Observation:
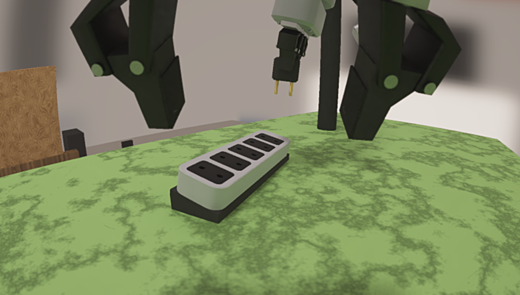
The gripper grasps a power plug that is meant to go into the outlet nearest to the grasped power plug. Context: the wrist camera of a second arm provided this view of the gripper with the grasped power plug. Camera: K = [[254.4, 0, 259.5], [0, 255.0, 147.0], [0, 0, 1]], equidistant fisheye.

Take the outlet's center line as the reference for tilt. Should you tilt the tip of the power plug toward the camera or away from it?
away
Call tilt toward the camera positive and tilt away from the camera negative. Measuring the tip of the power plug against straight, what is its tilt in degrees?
+6°
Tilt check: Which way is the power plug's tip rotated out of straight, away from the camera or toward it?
The tip is rotated 6° toward the camera.
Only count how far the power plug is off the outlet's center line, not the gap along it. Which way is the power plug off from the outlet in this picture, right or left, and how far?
Right, 2.2 mm
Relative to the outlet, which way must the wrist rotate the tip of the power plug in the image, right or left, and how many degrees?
Left, 8 degrees
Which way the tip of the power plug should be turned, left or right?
It should be turned to the left.
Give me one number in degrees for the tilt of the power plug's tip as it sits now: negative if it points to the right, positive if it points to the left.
-8°
